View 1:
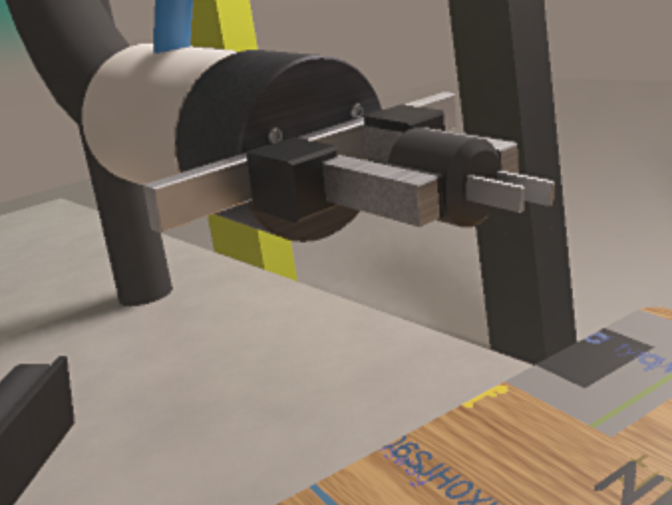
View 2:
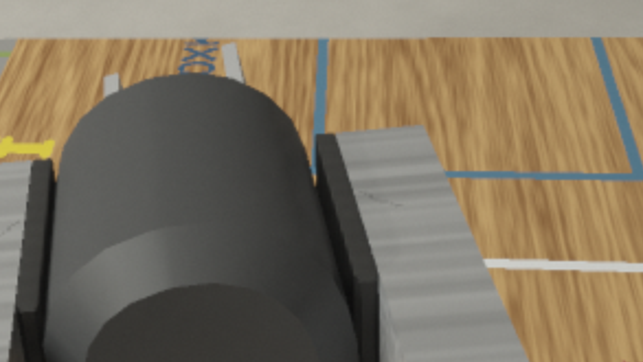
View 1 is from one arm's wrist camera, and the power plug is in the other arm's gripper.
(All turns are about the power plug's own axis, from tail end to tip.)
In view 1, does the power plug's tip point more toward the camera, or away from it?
toward
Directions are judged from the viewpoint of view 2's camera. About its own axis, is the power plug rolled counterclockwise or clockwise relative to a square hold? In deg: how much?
11° counterclockwise
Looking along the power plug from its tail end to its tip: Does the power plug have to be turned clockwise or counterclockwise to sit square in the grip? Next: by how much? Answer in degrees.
11° clockwise
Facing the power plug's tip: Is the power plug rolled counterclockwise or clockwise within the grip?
clockwise
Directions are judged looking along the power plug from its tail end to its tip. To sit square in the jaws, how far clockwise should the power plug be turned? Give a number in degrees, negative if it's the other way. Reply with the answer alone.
+11
